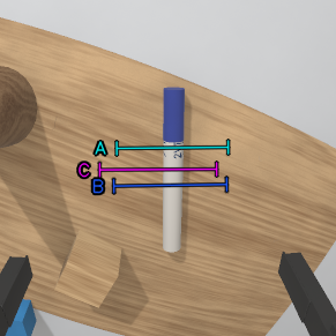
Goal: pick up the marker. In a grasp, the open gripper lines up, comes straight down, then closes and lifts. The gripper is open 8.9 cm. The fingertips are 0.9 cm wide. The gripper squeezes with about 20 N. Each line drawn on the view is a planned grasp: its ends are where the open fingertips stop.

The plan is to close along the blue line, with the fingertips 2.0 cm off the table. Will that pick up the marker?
No.
